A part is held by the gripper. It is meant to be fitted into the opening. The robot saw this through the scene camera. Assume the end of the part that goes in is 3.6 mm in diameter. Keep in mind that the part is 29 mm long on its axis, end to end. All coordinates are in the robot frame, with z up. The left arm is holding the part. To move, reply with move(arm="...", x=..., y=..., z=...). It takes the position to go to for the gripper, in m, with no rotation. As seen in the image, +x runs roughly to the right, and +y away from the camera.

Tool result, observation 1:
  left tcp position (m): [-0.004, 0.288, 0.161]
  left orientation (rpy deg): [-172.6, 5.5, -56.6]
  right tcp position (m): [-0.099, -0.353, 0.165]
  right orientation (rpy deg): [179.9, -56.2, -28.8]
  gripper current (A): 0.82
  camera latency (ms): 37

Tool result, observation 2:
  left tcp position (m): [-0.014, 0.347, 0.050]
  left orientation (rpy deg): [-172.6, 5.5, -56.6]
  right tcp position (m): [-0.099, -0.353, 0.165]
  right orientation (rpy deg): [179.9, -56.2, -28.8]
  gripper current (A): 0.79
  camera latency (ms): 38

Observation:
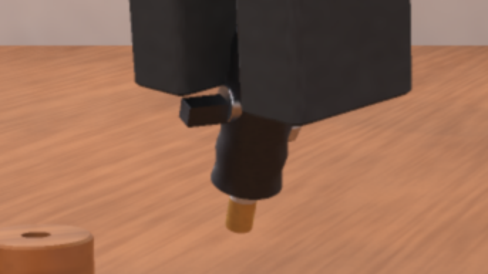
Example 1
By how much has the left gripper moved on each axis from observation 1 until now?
[-0.010, 0.059, -0.111]
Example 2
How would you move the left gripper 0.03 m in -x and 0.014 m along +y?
move(arm="left", x=-0.044, y=0.361, z=0.050)
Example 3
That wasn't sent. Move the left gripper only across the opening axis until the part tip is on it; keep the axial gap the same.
move(arm="left", x=-0.041, y=0.349, z=0.050)
